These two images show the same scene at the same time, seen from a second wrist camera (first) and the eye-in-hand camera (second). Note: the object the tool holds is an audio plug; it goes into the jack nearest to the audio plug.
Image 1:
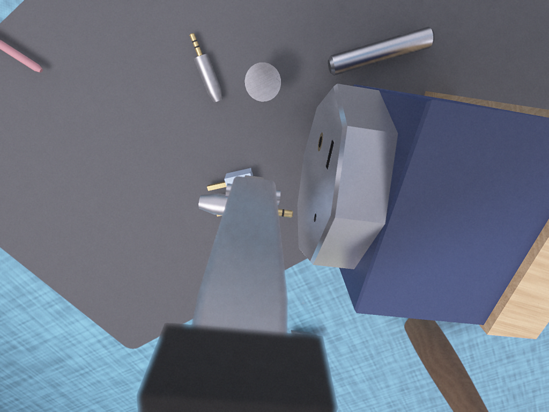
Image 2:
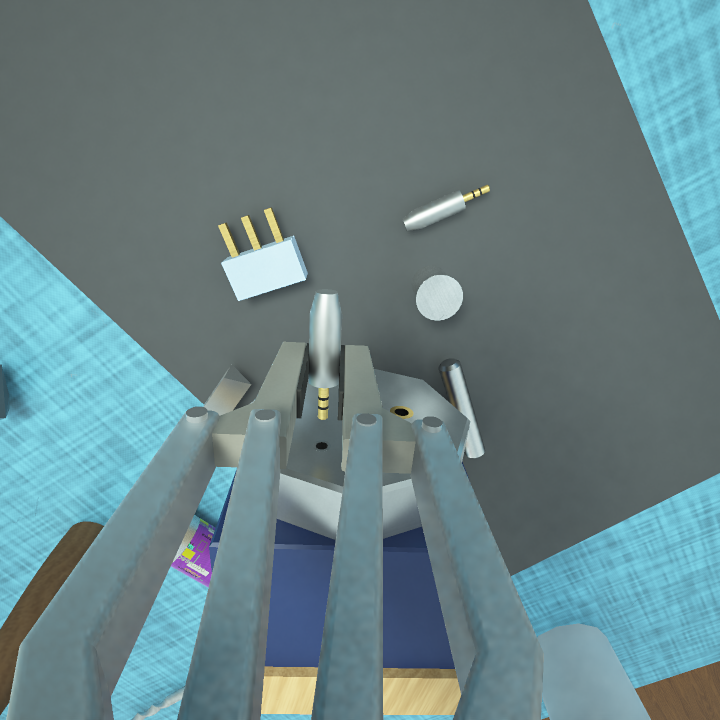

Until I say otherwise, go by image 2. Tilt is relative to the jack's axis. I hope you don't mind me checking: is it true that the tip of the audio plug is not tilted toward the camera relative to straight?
No
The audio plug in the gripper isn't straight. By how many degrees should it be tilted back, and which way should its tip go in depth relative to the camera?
2.3°, tip away from the camera
